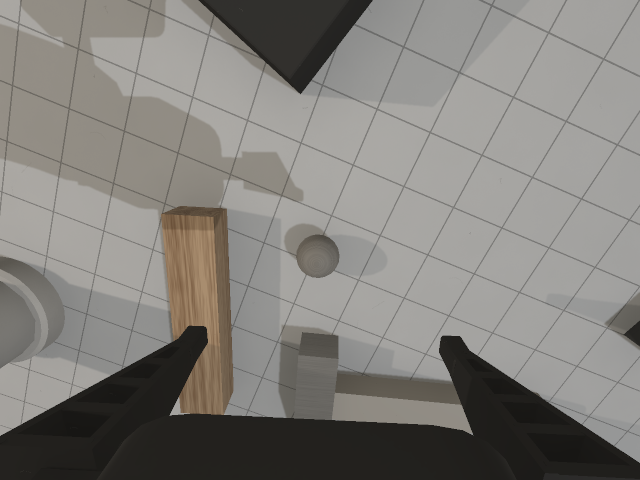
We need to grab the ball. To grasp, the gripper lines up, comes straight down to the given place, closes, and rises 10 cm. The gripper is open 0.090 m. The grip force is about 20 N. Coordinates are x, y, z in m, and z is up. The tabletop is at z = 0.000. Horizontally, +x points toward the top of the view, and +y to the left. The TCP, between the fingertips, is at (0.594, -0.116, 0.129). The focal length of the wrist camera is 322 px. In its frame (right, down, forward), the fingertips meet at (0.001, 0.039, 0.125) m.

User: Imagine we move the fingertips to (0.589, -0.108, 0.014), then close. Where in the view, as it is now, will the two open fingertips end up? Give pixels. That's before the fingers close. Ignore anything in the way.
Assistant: (255, 252) and (377, 256)

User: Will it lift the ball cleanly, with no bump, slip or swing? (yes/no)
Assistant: yes

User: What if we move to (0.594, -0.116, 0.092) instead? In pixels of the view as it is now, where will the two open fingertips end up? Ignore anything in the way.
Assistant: (235, 292) and (416, 298)

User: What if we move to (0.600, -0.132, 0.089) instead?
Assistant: (267, 281) and (448, 287)

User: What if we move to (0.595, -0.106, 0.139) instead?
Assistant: (169, 348) and (418, 358)

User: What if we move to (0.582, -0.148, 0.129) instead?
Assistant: (290, 363) and (519, 373)

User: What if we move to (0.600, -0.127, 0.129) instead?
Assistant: (235, 322) and (471, 331)

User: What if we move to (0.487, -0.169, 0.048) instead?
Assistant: (336, 401) and (462, 407)

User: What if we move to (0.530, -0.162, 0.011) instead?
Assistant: (327, 321) and (442, 325)

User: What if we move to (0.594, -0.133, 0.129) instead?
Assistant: (249, 335) and (483, 344)
